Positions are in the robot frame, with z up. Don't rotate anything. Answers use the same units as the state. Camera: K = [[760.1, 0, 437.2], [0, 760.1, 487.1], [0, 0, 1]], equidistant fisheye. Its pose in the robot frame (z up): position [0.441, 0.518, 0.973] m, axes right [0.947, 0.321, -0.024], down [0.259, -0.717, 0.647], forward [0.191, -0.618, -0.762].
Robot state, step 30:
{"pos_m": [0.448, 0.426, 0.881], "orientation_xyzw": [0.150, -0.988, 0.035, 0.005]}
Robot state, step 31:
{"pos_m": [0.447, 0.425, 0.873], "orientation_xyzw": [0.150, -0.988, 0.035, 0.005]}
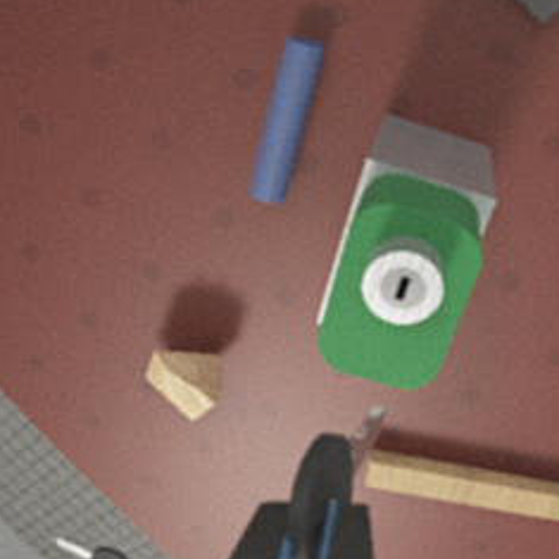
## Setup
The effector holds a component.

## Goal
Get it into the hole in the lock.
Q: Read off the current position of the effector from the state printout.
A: [0.447, 0.425, 0.873]
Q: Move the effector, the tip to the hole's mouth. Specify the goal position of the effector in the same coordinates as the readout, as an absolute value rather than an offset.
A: [0.447, 0.431, 0.823]
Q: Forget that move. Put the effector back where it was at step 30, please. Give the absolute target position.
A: [0.448, 0.426, 0.881]
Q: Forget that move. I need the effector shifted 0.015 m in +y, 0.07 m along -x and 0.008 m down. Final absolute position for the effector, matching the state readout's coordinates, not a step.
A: [0.377, 0.440, 0.865]
